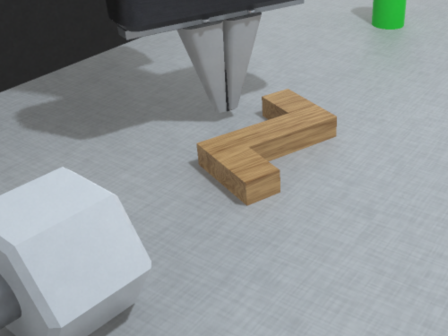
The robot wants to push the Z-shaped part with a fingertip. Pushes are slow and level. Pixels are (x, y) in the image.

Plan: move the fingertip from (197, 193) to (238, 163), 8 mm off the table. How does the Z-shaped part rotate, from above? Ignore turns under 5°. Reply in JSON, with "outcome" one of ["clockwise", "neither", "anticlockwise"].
{"outcome": "neither"}
